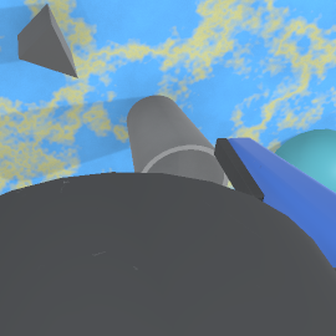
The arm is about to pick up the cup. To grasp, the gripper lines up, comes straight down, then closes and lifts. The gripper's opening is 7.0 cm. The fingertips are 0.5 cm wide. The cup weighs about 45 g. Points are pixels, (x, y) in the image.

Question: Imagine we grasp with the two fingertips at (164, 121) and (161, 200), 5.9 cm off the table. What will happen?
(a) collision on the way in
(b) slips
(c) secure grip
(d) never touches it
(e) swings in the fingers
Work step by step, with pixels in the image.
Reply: Way in: clear.
The fingers overlap it by 2.5 cm from their tips.
Width at the pads: 5.8 cm
Once gripped, the pads press on it about 10° from head-on.
Weight: about 45 g
Center of mass: (166, 146), 0.7 cm horizontally from the middle of where it's gripped
The pads can hold that.
Answer: c
